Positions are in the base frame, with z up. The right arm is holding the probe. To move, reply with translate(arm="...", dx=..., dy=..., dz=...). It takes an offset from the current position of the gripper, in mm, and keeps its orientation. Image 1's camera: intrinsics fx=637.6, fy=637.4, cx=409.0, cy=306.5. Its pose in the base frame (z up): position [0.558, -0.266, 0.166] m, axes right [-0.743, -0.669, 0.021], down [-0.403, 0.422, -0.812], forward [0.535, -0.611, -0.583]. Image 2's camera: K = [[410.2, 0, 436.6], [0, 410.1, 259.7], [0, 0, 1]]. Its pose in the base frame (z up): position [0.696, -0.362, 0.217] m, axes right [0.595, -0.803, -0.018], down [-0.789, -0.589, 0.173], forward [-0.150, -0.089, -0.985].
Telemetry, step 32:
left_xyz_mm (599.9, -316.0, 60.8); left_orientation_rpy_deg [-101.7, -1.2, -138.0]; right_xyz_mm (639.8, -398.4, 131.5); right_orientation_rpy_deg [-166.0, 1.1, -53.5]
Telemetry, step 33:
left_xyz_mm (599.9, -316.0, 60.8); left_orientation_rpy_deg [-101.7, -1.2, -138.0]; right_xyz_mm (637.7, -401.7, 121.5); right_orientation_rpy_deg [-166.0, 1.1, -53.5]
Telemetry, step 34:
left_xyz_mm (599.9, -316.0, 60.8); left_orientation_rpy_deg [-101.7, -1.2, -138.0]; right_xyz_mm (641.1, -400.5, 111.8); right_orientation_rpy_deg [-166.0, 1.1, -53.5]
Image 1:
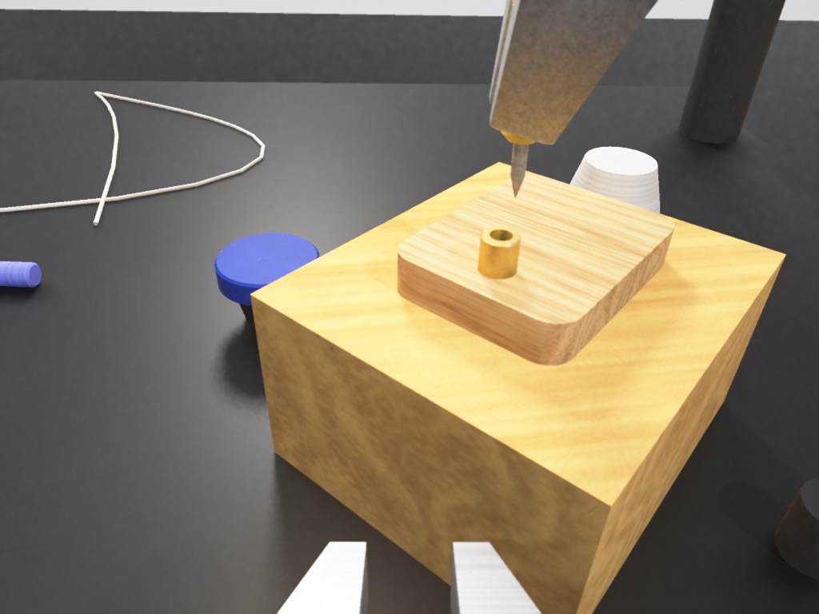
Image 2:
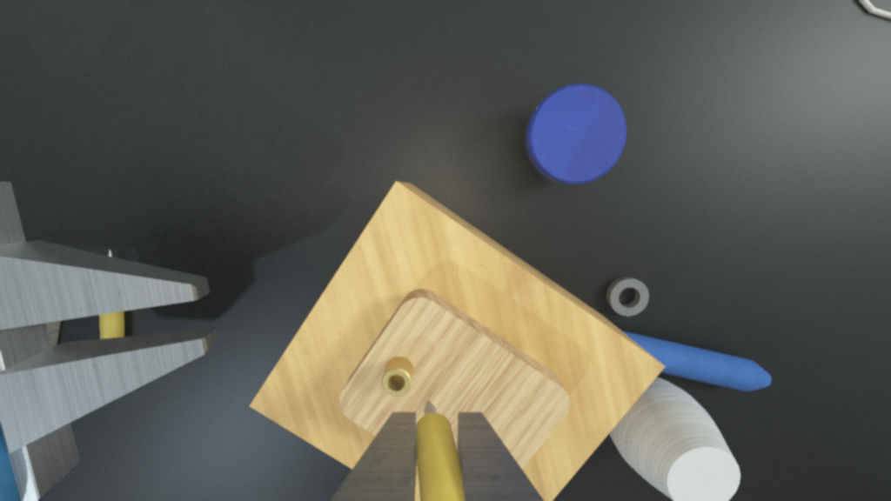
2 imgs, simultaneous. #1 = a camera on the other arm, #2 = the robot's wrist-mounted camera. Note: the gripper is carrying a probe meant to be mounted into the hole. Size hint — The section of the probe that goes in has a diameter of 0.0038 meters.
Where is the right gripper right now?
(641.1, -400.5, 111.8)
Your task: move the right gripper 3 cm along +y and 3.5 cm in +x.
translate(arm="right", dx=35.0, dy=30.0, dz=0.0)
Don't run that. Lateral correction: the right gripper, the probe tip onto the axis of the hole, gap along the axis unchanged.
translate(arm="right", dx=-3.9, dy=10.9, dz=0.0)
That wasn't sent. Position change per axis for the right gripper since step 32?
(1.3, -2.1, -19.7)
